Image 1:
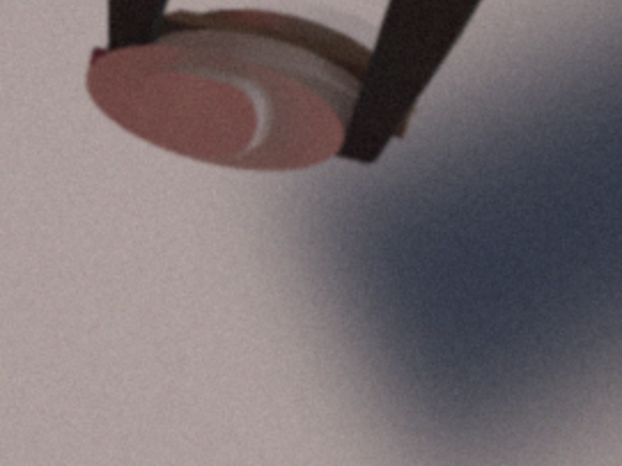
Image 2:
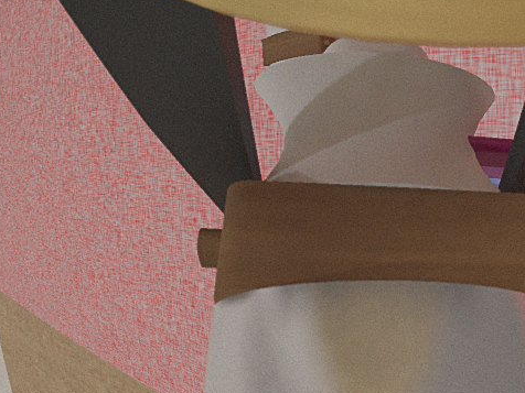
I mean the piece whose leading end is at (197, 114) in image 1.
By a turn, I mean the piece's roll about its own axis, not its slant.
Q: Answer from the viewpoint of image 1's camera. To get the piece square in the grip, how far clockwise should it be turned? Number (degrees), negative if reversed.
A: +5

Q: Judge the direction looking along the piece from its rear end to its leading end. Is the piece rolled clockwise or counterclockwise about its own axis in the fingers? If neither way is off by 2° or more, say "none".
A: Clockwise

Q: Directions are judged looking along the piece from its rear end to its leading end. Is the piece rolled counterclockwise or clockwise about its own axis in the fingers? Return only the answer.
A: Clockwise

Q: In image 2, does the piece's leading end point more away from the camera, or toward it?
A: Away
